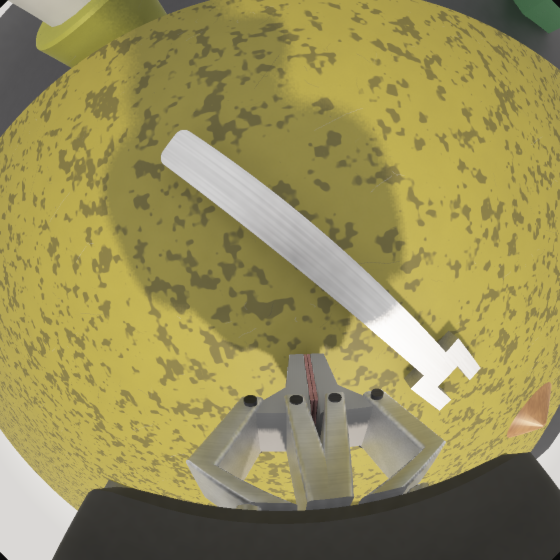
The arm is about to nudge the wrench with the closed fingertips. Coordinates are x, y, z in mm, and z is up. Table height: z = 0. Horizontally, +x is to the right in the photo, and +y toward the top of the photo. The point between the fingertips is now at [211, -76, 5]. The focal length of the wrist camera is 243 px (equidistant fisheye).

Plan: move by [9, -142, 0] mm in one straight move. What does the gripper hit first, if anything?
Nothing
